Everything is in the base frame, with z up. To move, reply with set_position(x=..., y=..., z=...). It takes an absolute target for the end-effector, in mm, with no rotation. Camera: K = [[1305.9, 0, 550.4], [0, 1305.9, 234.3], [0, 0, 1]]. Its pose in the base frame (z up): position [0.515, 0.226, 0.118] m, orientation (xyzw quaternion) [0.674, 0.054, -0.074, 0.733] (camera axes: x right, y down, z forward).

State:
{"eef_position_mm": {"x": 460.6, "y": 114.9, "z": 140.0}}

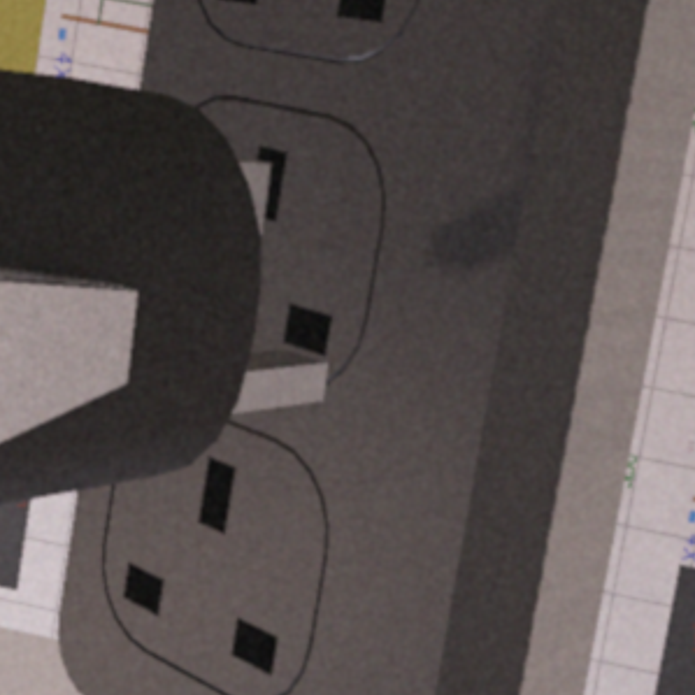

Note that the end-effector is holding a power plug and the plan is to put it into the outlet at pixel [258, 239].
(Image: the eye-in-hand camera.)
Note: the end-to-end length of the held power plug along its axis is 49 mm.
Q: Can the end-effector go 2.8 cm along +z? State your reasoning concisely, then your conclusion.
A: Now at {"x": 460.6, "y": 114.9, "z": 140.0}
Move by {"x": 0.0, "y": 0.0, "z": 28.0}
x: 460.6 + 0.0 = 460.6
y: 114.9 + 0.0 = 114.9
z: 140.0 + 28.0 = 168.0
=> set_position(x=460.6, y=114.9, z=168.0)
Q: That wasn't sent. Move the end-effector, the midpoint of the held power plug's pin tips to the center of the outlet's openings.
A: set_position(x=454.2, y=86.0, z=140.7)
